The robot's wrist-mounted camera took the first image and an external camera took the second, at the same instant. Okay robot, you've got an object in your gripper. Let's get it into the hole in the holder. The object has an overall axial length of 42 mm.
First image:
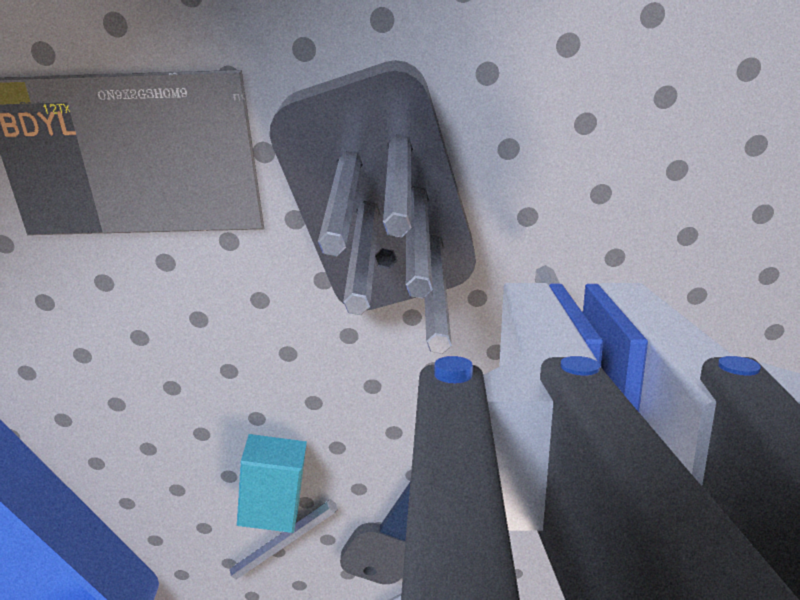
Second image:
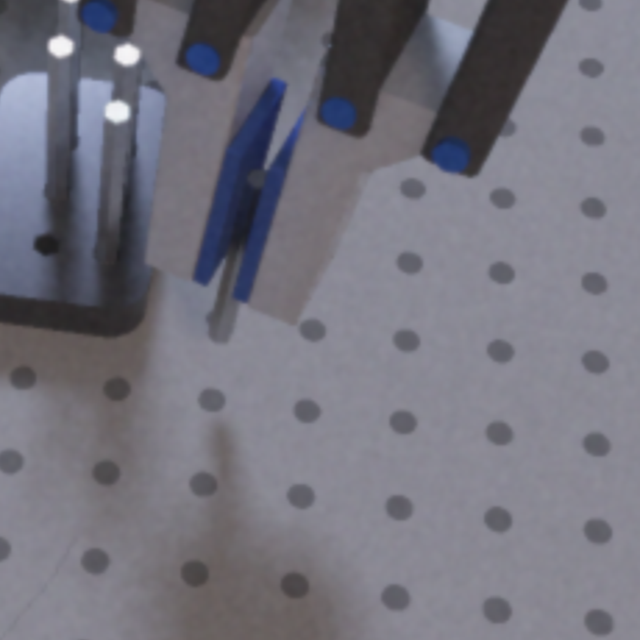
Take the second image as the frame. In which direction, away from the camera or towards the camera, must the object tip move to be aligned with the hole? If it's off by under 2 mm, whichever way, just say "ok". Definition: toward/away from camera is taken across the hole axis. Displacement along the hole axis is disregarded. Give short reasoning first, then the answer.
The second image: tip at [219, 335], hole at [46, 244]
The first image: tip at [543, 273], hole at [385, 258]
Let g be the gap along the axis, d the offset away from the second image's camera, and s the offset to the right in the second image
s ≈ 30.0 mm
In the second image it looks -14.2 mm out along the axis: 0.57 g + 0.82 d - 0.08 s = -14.2
In the first image it looks 1.0 mm out along the axis: 0.45 g - 0.81 d - 0.37 s = 1.0
Solving: g = 0.4 mm, d = -14.7 mm
Answer: Away

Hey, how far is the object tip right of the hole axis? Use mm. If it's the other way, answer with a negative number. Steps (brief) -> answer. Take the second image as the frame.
Tip at [219, 335], hole at [46, 244]
Gap along the axis ≈ 0.2 mm
Pushed straight in, it lands at [219, 335]
Its miss has a component of 181.0 px right
Scale that way ≈ 6.03 px/mm
Offset = 181.0 / 6.03 = 30.0 mm
Answer: +30.0

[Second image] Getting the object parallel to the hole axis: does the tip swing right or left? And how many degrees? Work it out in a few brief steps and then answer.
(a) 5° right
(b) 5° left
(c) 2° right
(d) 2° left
Tip at [219, 335]
30 mm back along its center line: [247, 227]
If it were straight, that would be at [240, 228]
The difference has a component of 7.1 px right
At about 6.79 px/mm, that's 7.1 / 6.79 = 1.0 mm
Its tail end leans asin(1.0 / 30) = 2° that way, so its tip points left
Answer: c

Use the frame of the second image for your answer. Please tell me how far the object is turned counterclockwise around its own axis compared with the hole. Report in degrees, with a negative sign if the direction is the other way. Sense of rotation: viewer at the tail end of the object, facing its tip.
-18
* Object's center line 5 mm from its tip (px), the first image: [548, 284]
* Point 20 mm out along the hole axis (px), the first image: [382, 307]
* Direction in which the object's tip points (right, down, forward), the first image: [-0.02, -0.49, 0.87]
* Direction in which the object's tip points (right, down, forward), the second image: [-0.04, 0.44, 0.90]
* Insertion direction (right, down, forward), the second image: [0.00, 0.44, 0.90]
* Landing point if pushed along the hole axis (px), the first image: [543, 272]

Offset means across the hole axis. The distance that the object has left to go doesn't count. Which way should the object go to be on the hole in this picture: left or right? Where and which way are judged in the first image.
left

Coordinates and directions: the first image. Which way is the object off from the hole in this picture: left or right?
right
